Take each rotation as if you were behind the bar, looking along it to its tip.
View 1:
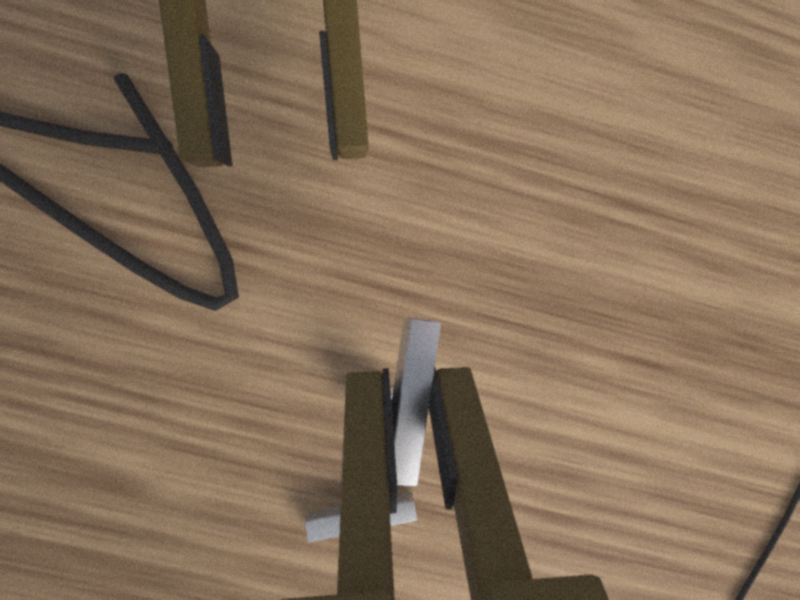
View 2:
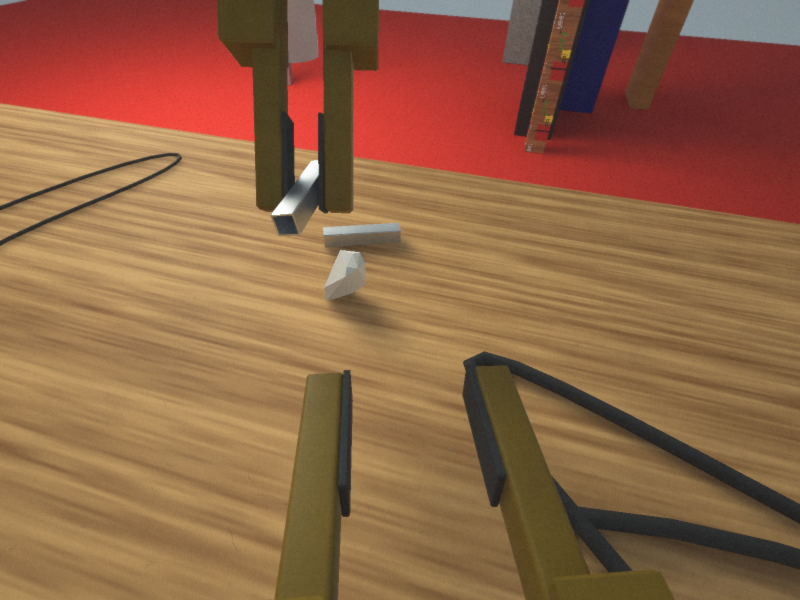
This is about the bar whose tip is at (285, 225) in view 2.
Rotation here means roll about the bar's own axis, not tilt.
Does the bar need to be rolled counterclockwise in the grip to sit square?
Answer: yes
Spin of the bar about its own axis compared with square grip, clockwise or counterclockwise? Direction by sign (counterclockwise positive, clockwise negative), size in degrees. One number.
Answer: -10.5
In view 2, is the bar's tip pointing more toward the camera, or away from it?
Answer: toward
